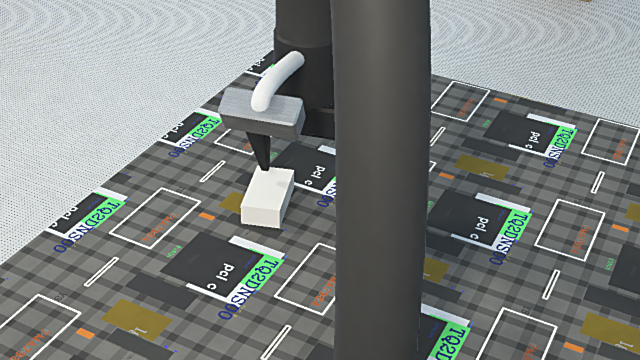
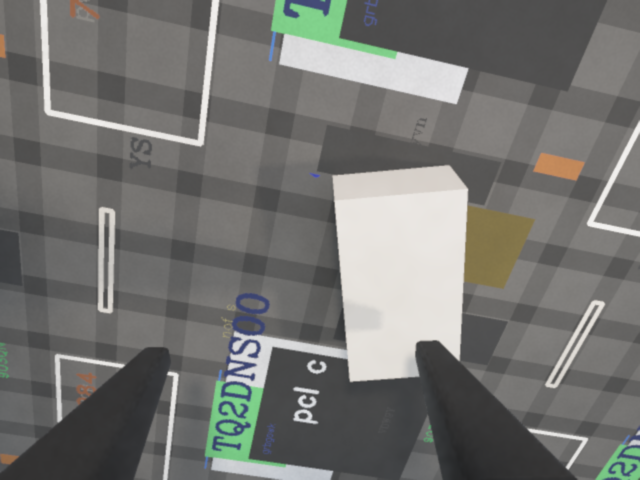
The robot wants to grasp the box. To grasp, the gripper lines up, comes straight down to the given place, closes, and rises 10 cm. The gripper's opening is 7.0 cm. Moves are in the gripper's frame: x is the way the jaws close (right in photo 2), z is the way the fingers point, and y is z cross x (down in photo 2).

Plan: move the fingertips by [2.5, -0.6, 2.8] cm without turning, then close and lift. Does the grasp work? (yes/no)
yes

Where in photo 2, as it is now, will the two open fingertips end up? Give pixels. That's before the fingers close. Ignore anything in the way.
[266, 283] and [478, 277]

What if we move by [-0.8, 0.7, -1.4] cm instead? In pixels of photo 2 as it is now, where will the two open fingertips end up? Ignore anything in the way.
[129, 411] and [391, 405]

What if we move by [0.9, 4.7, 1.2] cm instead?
[226, 436] and [425, 432]

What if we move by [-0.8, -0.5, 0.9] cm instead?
[148, 322] and [384, 316]

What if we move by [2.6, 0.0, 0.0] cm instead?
[262, 353] and [508, 347]

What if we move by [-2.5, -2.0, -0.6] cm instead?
[52, 310] and [325, 304]

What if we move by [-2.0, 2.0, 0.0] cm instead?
[116, 407] and [346, 402]

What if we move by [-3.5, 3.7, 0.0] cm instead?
[79, 448] and [297, 443]
